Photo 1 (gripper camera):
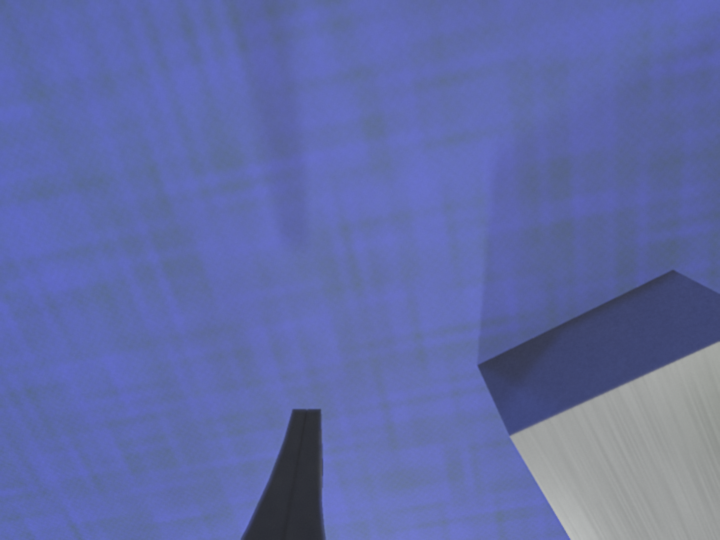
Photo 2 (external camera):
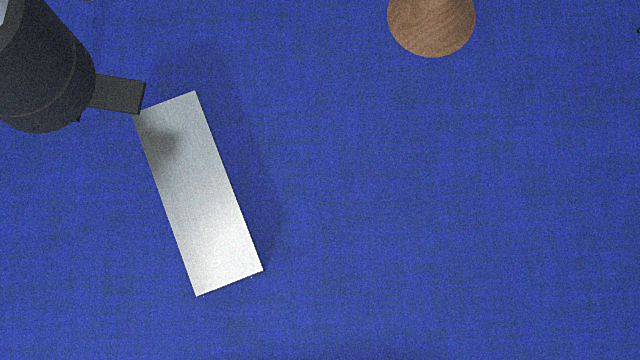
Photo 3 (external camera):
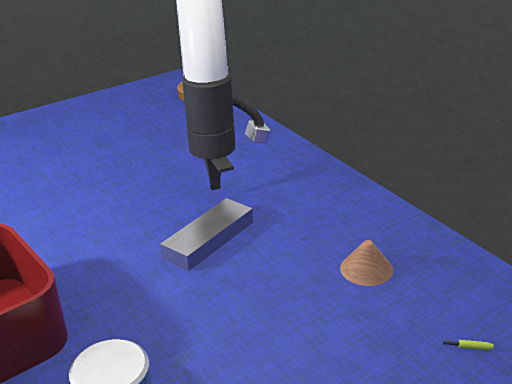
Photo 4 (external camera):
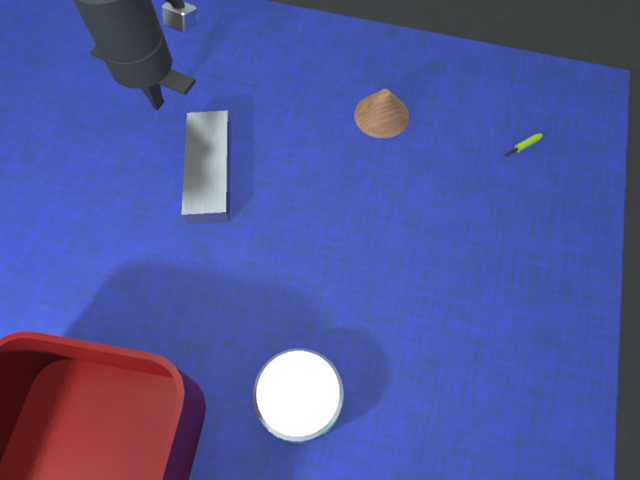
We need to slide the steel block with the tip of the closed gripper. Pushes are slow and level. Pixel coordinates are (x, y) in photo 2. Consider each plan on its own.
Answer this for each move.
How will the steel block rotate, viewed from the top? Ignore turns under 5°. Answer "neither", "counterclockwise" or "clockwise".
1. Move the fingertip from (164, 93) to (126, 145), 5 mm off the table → counterclockwise
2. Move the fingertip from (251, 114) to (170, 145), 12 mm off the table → counterclockwise
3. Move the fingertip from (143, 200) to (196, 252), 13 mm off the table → counterclockwise
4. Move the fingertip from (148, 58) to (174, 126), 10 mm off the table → neither
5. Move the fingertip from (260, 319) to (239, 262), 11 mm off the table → neither
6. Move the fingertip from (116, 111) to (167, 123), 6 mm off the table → clockwise
